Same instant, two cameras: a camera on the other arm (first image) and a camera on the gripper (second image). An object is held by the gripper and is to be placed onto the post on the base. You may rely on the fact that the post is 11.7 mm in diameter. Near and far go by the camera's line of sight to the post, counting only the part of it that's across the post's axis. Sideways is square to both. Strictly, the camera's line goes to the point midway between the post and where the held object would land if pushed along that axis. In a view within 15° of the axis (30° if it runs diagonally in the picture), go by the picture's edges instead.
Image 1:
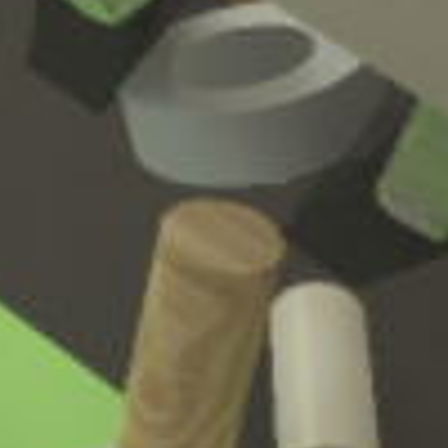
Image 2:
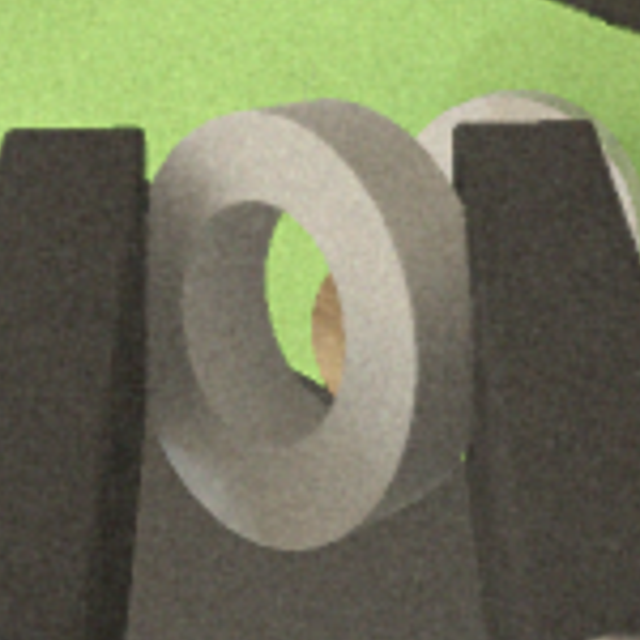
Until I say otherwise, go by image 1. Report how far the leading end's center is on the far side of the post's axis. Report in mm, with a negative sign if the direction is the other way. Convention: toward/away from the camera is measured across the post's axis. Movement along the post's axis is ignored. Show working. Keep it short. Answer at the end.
Image 1: leading end at [258, 127], post at [222, 235]
Image 2: leading end at [343, 295], post at [390, 335]
Let g be the gap along the axis, d the offset away from image 1's camera, and s the offset to the right in image 1
s ≈ 1.0 mm
In image 1 it looks 11.2 mm out along the axis: 0.81 g + 0.59 d = 11.2
In image 2 it looks -3.5 mm across the axis (down is positive): -0.9 d + 0.43 s = -3.5
Solving: g = 10.6 mm, d = 4.4 mm
=> 4.4

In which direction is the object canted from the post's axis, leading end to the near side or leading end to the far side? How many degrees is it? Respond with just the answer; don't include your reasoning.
Near side, 3 degrees

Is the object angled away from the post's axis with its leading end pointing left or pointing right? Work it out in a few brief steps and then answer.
Leading end at [258, 127]
10 mm back along its center line: [238, 37]
If it were straight, that would be at [278, 42]
The difference has a component of 40.9 px left
At about 11.13 px/mm, that's 40.9 / 11.13 = 3.7 mm
Its rear end leans asin(3.7 / 10) = 22° that way, so its leading end points right
=> Right
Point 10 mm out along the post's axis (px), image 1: [241, 154]
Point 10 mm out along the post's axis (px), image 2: [346, 371]
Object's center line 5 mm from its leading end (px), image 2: [292, 311]
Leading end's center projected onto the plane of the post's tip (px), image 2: [389, 263]
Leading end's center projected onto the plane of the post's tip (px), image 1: [238, 213]

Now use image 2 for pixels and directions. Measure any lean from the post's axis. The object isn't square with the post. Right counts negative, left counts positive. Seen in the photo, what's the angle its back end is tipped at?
22°
